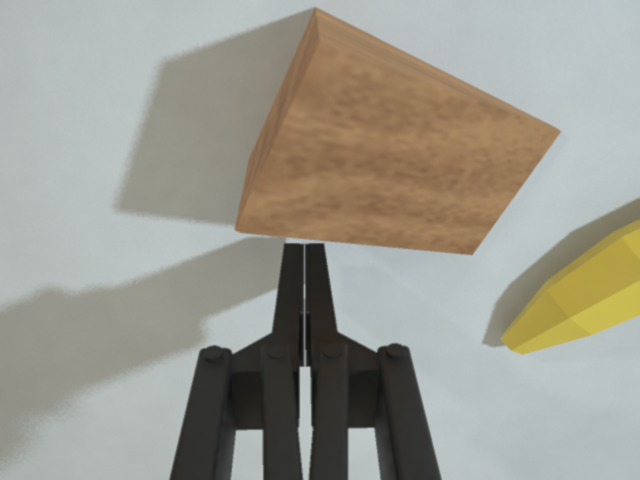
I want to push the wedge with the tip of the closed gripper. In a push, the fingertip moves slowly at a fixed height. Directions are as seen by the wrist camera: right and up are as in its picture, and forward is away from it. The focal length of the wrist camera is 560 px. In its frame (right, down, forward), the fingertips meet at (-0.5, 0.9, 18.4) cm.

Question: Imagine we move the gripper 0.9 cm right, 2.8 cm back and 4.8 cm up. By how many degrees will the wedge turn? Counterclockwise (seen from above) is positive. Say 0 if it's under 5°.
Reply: -35

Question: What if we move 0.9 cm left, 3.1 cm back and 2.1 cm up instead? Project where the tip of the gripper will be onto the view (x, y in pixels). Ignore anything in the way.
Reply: (268, 198)
